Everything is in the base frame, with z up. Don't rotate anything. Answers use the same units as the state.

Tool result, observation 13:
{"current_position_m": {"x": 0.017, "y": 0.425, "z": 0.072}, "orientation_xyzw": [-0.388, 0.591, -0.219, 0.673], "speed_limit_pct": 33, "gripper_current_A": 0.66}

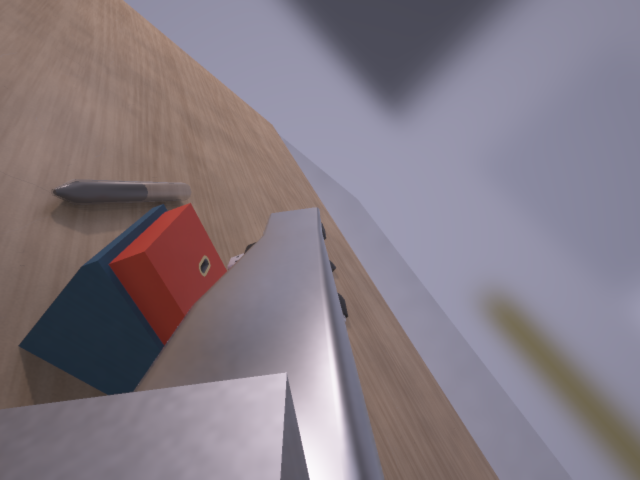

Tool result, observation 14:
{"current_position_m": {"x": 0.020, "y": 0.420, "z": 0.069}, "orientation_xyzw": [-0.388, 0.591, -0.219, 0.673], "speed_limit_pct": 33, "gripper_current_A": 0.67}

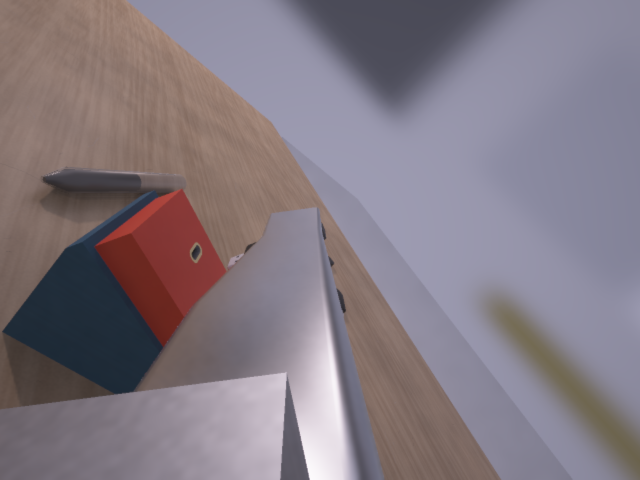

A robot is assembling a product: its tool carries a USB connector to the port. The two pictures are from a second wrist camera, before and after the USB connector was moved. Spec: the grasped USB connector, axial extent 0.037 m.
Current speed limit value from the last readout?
33%
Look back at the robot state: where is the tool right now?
{"x": 0.020, "y": 0.420, "z": 0.069}
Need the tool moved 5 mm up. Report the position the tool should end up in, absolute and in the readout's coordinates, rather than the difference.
{"x": 0.020, "y": 0.420, "z": 0.074}
